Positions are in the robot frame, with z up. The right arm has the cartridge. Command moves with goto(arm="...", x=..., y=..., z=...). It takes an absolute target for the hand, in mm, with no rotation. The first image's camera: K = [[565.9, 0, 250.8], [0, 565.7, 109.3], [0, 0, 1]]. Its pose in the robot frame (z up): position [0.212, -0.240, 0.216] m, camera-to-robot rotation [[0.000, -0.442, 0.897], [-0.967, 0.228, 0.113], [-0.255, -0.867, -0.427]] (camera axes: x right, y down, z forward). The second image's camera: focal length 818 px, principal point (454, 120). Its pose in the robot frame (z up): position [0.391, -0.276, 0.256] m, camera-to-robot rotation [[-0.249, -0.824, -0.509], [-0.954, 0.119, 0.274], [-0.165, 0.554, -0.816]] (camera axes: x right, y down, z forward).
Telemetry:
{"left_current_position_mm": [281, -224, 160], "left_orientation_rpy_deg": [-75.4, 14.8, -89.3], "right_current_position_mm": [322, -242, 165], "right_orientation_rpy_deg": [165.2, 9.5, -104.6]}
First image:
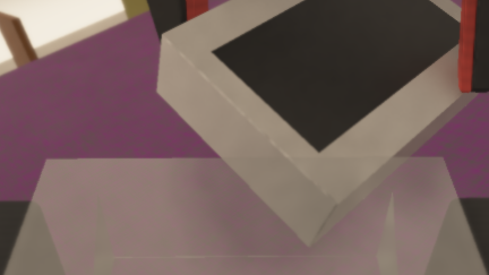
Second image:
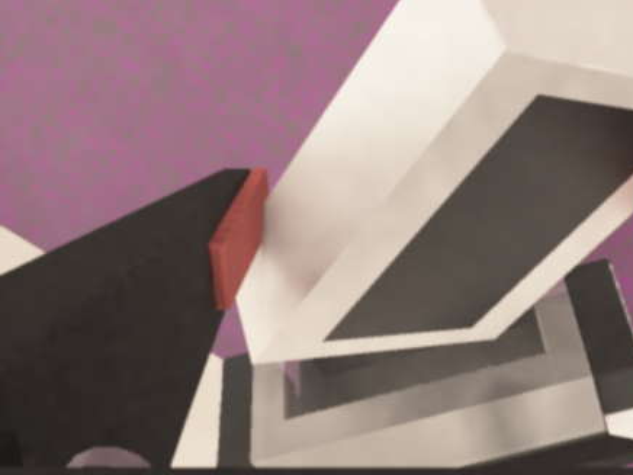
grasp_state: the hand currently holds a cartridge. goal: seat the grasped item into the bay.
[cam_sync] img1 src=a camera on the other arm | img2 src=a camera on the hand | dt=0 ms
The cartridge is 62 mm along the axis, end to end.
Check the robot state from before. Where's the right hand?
[322, -242, 165]

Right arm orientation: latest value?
[165.2, 9.5, -104.6]

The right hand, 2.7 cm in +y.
goto(arm="right", x=322, y=-215, z=165)
